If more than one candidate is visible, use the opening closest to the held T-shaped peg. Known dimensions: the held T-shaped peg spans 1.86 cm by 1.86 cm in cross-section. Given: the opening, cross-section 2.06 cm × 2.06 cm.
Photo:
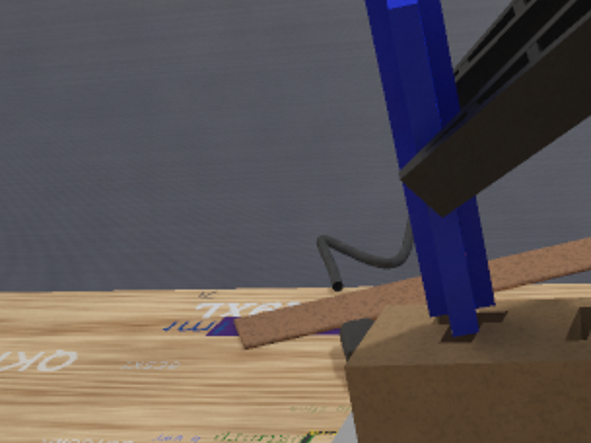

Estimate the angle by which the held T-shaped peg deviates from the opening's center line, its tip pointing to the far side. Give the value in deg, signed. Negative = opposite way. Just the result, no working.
7
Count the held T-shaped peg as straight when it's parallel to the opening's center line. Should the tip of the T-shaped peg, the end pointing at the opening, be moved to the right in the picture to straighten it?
No
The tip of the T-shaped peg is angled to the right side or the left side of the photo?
It is angled to the right side.
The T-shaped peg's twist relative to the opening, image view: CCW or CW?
CCW
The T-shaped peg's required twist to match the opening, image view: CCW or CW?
CW
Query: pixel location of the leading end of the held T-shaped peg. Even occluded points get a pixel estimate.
(463, 318)
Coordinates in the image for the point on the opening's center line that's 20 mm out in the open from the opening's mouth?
(453, 261)
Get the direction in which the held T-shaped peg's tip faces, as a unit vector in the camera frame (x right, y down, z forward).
[0.21, 0.84, 0.49]
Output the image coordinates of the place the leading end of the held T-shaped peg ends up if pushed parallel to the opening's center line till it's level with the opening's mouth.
(465, 329)
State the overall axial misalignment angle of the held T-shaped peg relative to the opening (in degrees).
8
